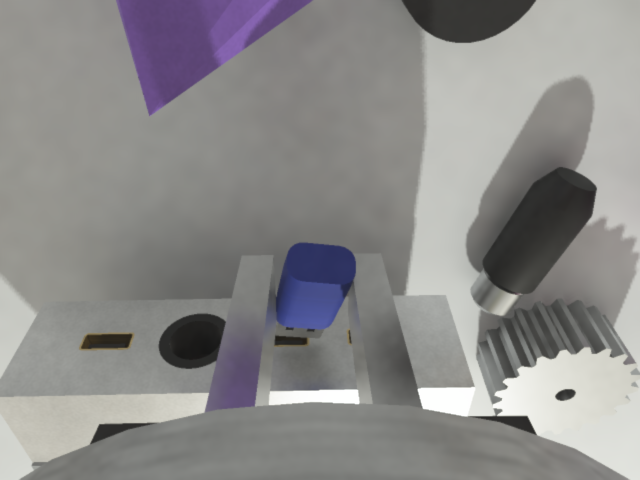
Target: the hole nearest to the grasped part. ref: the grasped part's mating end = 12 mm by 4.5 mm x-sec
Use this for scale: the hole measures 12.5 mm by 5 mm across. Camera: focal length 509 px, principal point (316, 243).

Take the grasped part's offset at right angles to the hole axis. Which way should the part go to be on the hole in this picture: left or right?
left

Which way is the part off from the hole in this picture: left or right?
right

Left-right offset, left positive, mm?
-4 mm

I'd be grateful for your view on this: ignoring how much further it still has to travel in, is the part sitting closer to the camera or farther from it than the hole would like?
closer

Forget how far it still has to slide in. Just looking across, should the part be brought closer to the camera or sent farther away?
farther away

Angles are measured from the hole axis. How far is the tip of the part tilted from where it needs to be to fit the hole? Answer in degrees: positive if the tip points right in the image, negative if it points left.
-8°

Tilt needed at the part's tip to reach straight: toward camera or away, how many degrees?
Toward, 22°
